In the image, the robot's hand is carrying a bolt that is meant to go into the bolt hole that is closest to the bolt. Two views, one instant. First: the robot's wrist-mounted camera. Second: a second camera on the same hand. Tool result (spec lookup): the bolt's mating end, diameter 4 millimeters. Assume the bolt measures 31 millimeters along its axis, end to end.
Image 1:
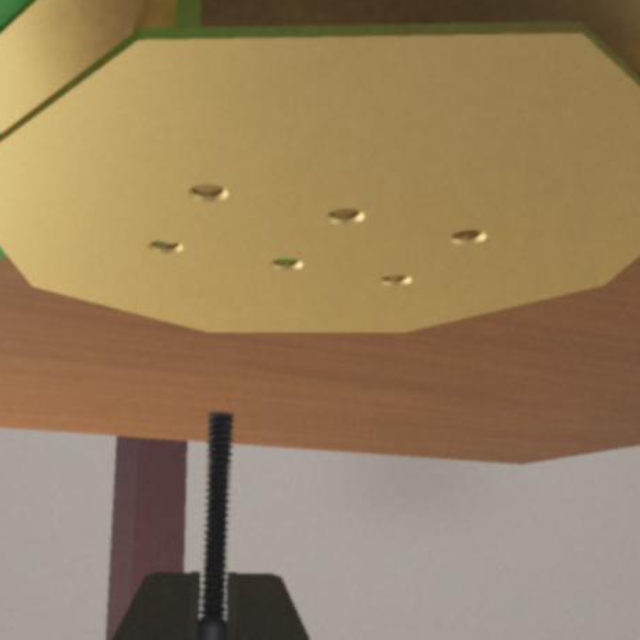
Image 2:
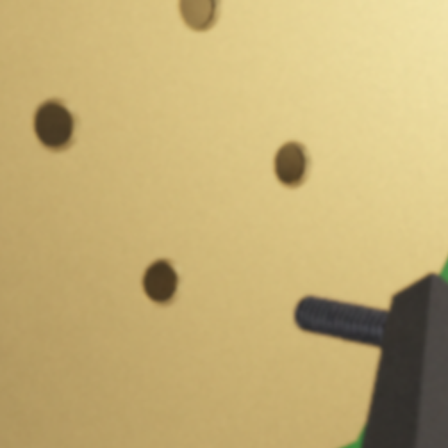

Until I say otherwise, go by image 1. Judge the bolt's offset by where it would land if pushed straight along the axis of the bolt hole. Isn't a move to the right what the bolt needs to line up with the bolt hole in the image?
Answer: No

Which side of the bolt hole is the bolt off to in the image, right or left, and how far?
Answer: Right, 2.6 mm

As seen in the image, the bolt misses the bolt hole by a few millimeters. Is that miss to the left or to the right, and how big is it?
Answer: To the right, 2.6 mm

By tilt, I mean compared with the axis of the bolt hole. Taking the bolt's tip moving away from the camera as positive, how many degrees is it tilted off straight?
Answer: -2°
